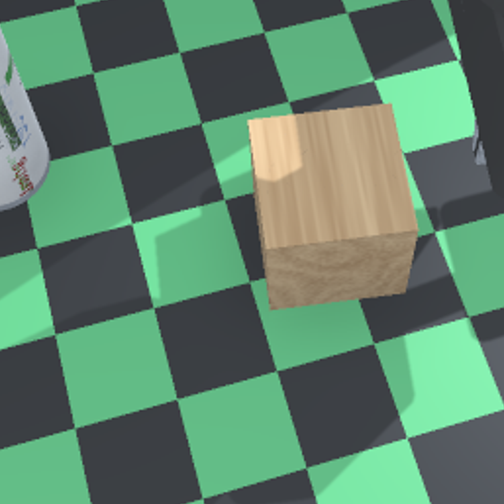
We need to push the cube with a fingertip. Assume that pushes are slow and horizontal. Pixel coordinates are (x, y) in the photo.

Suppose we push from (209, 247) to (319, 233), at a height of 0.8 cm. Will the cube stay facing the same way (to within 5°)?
Yes

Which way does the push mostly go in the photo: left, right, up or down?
right
